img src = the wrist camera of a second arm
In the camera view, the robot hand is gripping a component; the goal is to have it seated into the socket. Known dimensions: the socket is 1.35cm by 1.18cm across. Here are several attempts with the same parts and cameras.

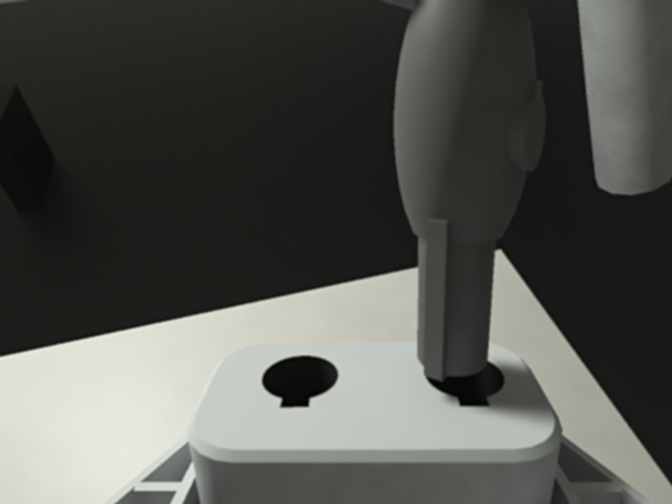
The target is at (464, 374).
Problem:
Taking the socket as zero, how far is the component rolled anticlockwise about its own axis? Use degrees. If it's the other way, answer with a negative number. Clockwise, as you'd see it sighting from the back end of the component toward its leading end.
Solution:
-32.7
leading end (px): (451, 359)
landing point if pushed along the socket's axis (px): (450, 374)
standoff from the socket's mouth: 2.8 mm

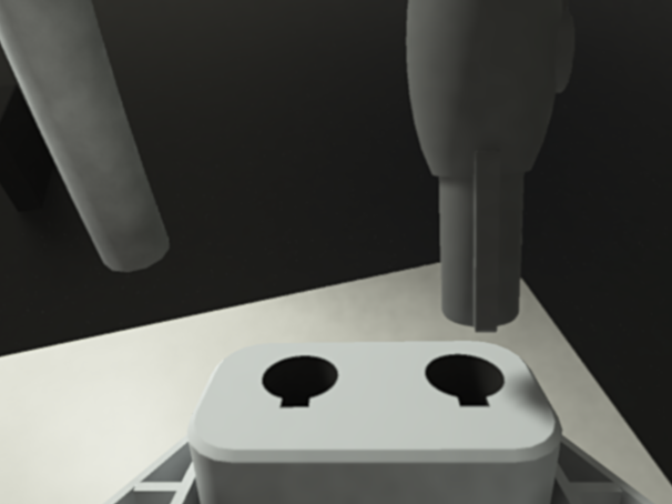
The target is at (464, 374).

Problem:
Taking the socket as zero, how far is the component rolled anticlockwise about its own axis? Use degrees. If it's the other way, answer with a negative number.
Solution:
-6.3
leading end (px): (479, 312)
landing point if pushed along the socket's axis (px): (473, 381)
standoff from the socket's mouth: 11.4 mm

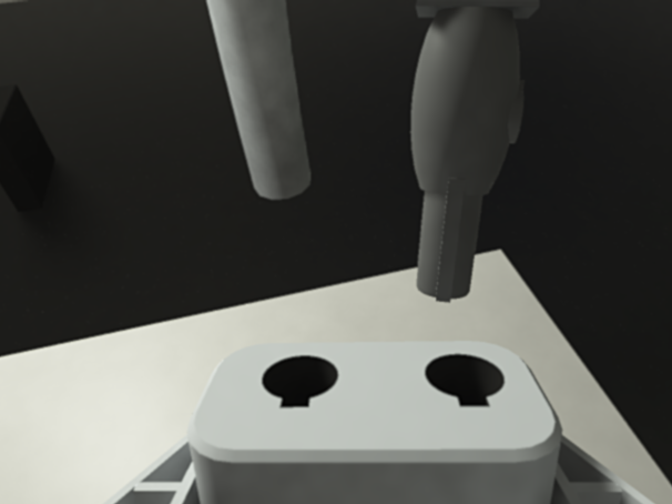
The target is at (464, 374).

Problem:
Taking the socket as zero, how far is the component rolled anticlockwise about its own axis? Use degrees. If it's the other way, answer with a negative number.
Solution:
-9.0
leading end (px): (442, 289)
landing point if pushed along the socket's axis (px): (441, 303)
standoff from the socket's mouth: 3.0 mm

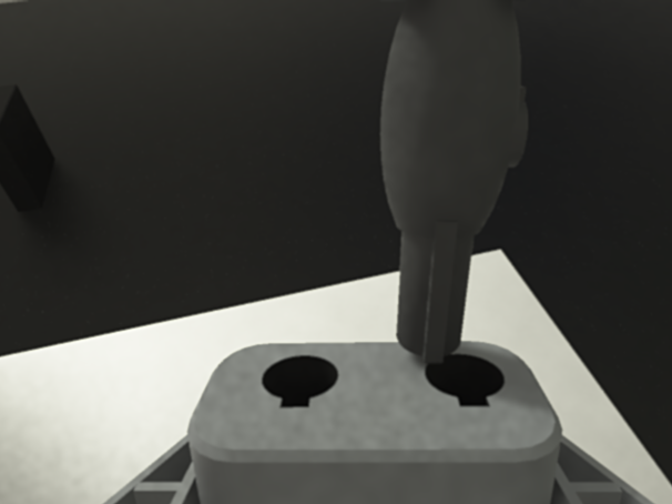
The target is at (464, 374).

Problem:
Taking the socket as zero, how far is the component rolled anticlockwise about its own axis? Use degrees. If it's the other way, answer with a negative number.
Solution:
-0.8
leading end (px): (428, 339)
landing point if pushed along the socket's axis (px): (427, 353)
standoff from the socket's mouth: 2.5 mm

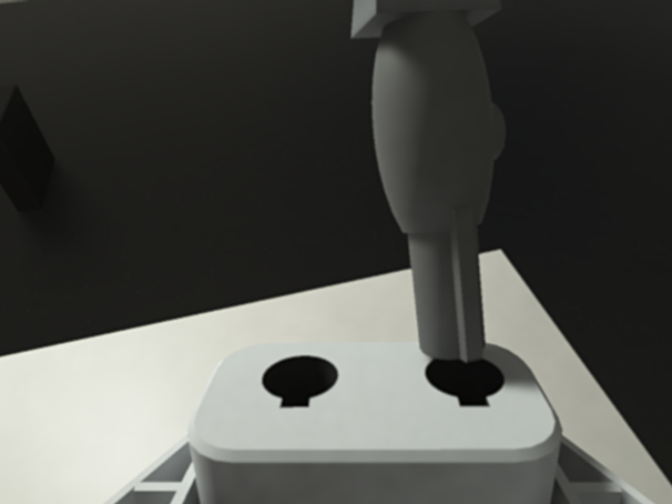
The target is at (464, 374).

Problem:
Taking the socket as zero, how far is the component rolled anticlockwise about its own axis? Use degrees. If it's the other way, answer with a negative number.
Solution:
19.3
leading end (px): (452, 347)
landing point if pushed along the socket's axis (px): (451, 356)
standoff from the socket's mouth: 1.7 mm
